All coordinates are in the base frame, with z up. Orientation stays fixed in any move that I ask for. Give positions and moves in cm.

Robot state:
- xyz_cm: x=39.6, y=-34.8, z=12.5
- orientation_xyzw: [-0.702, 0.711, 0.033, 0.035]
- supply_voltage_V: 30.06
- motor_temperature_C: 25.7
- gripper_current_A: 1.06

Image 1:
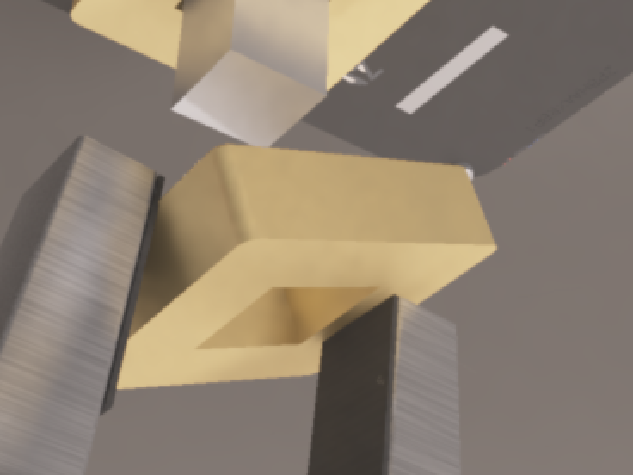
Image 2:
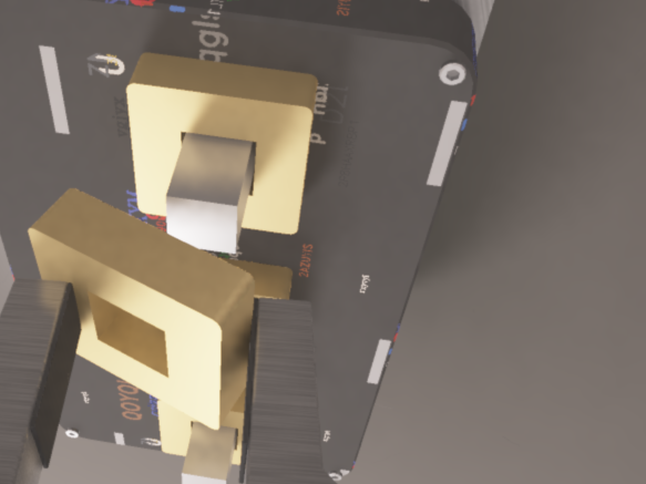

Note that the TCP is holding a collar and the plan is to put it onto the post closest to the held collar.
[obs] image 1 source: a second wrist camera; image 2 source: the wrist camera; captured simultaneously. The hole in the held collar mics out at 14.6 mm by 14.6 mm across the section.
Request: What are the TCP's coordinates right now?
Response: x=39.6, y=-34.8, z=12.5

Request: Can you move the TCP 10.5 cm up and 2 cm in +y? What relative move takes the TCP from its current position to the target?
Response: x=0.0, y=2.0, z=10.5

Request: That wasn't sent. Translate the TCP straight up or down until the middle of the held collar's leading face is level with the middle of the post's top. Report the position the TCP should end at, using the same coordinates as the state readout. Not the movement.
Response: x=39.6, y=-34.8, z=10.8

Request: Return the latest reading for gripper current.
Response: 1.06 A
